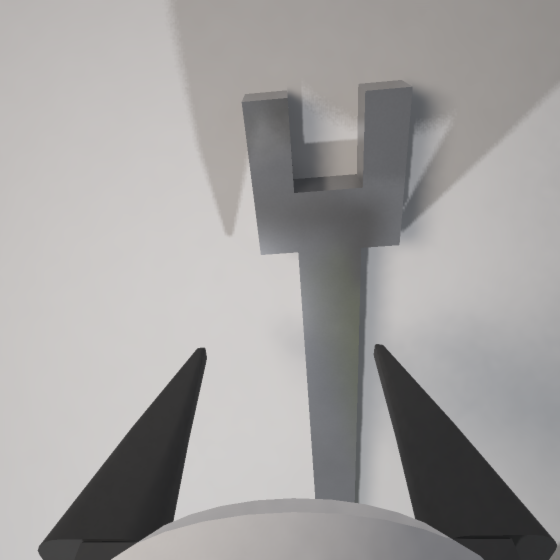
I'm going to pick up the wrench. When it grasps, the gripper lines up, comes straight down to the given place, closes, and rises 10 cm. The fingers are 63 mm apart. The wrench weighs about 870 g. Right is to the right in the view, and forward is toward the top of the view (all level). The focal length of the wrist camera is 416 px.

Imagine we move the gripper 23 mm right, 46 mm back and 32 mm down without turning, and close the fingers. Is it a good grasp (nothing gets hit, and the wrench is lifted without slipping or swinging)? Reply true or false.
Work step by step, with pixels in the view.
Open fingertips: (270, 376) and (396, 374)
Their height above the table: 5 mm
Way in: clear.
The fingers overlap it by 9 mm from their tips.
Width at the pads: 23 mm
Once gripped, the pads press on it head-on.
Weight: about 870 g
Center of mass: (331, 376), 2 mm horizontally from the middle of where it's gripped
The pads can hold that.
Answer: true

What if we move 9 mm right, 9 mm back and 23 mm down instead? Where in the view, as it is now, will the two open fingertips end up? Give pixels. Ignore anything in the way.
(237, 330) and (383, 328)

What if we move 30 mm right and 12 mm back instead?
(285, 375) and (447, 372)
